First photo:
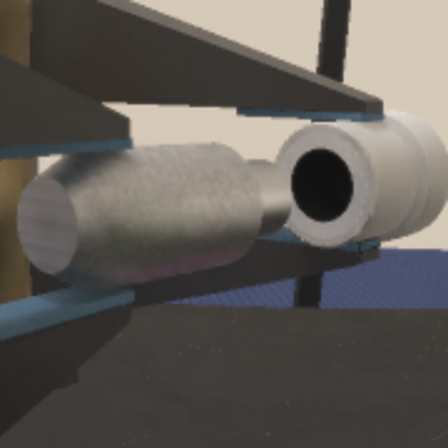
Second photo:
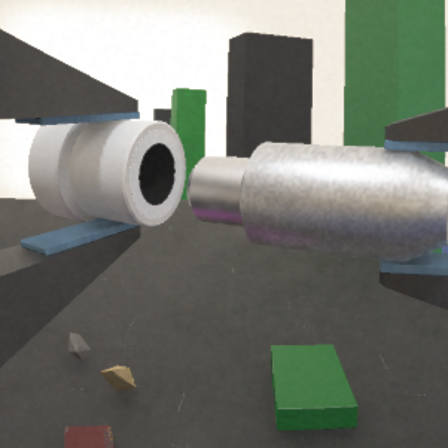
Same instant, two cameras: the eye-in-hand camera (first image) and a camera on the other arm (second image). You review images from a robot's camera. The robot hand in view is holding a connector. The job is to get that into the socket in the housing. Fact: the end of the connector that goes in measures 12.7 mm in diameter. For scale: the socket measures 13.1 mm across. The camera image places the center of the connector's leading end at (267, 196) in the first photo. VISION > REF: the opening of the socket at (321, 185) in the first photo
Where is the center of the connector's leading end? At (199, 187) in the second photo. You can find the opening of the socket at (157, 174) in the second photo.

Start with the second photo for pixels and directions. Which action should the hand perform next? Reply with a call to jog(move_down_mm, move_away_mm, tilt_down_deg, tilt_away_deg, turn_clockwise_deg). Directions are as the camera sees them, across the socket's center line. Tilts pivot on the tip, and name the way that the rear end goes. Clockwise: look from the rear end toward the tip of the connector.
jog(-1.7, 2.6, 0, 0, 0)
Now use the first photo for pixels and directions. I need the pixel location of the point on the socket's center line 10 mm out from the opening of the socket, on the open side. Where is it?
(288, 190)
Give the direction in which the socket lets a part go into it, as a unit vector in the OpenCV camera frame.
[0.51, 0.00, 0.86]
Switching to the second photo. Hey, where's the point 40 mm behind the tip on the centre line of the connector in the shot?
(408, 205)
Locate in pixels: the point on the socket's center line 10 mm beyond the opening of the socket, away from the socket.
(198, 178)
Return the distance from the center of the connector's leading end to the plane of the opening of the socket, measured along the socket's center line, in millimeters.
12.0 mm
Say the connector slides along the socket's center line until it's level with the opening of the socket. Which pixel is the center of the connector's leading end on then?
(149, 181)
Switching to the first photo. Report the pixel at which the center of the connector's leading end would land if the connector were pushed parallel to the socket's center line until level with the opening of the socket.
(307, 190)
